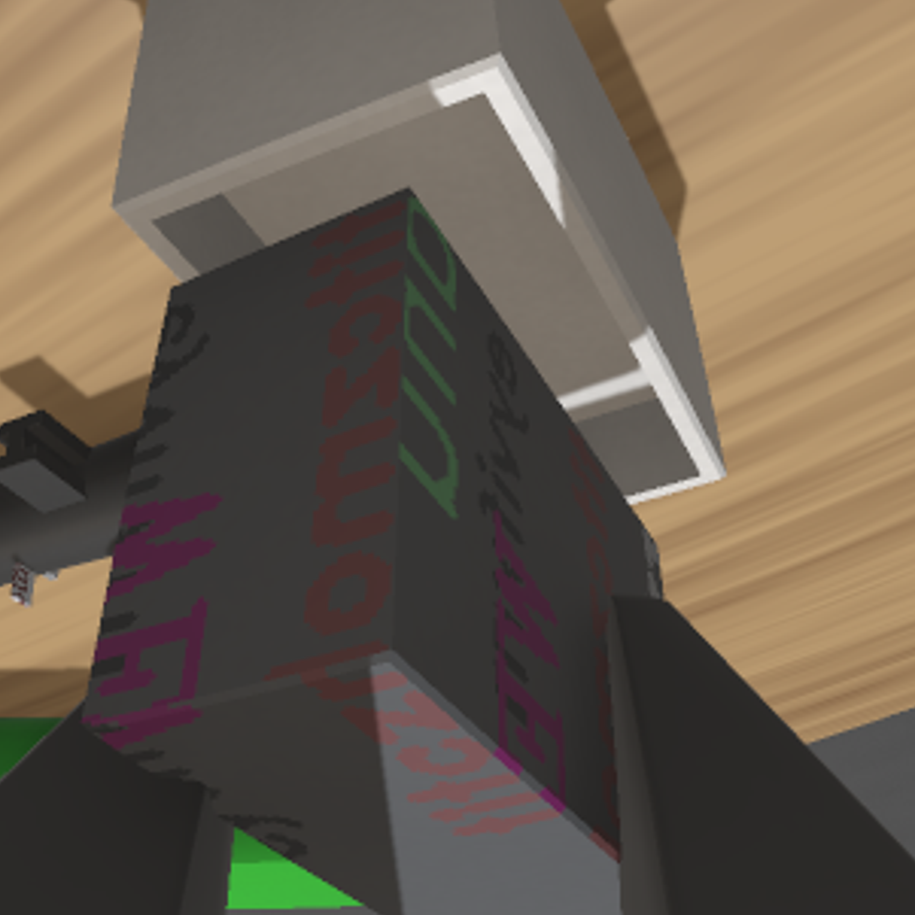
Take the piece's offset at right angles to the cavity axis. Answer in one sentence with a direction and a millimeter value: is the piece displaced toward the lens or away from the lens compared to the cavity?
It is displaced 3 mm away from the lens.
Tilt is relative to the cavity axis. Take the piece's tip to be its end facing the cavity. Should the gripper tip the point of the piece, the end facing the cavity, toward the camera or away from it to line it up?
Toward the camera
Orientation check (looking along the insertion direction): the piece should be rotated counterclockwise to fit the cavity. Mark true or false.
False
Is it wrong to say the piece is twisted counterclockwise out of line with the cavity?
No
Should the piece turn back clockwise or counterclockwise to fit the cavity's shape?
clockwise
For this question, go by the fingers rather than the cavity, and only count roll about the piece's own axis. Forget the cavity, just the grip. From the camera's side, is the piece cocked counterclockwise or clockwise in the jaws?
counterclockwise
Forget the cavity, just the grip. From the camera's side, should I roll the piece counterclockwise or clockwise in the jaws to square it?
clockwise
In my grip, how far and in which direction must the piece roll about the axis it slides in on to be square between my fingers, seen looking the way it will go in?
29° clockwise
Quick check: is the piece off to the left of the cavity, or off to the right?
It's off to the left.
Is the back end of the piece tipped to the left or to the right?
left
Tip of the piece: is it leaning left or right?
Right.
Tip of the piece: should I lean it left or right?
Left.
